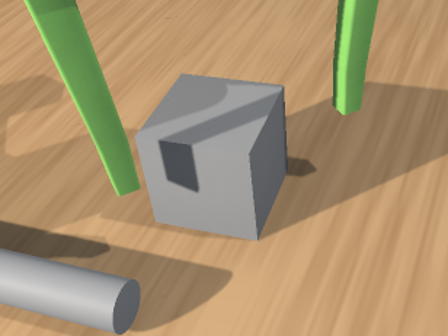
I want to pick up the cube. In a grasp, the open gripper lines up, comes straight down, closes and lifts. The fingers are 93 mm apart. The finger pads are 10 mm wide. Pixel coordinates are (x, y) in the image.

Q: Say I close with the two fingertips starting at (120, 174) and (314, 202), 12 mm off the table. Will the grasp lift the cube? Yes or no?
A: Yes
